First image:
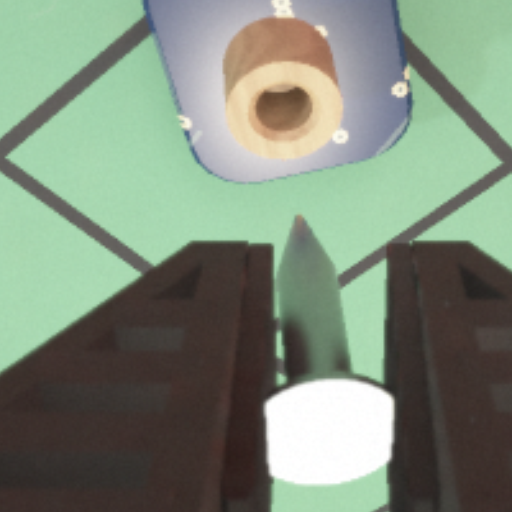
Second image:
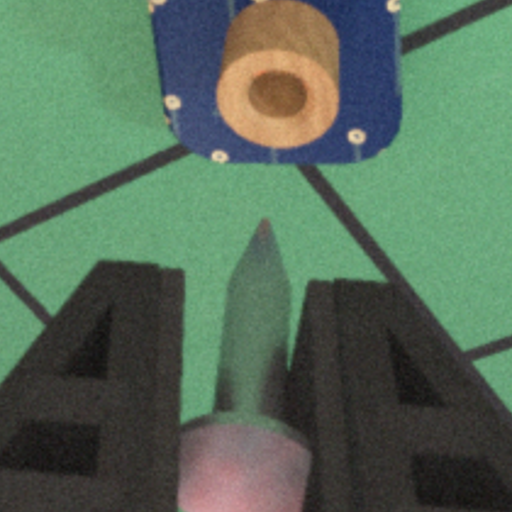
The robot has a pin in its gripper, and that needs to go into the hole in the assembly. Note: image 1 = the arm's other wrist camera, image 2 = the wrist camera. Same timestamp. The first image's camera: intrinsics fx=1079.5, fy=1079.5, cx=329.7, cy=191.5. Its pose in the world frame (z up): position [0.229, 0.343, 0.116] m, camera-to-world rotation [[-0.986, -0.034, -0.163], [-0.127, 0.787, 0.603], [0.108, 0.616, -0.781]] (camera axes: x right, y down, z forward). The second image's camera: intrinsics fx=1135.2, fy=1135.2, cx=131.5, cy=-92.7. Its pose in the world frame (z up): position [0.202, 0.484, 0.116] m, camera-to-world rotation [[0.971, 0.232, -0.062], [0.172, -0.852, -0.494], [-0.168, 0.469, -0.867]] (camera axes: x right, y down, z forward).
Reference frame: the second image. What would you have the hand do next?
It's lined up and straight, so guide it straight in.
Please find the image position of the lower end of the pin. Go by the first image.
(298, 217)
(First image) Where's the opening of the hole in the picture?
(284, 112)
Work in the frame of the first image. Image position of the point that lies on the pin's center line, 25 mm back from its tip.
(324, 418)
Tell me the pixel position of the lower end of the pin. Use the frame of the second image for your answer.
(265, 220)
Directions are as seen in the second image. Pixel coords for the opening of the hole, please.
(277, 99)
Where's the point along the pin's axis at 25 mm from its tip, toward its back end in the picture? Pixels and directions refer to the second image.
(244, 460)
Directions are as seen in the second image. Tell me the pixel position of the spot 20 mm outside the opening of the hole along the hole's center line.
(264, 234)
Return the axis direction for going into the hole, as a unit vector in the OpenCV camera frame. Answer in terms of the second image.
[0.17, -0.47, 0.87]
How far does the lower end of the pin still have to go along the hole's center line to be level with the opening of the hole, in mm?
18.3 mm
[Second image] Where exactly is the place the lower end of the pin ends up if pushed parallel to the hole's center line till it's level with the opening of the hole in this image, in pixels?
(276, 99)
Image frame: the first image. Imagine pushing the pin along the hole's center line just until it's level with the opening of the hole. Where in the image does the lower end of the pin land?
(284, 112)
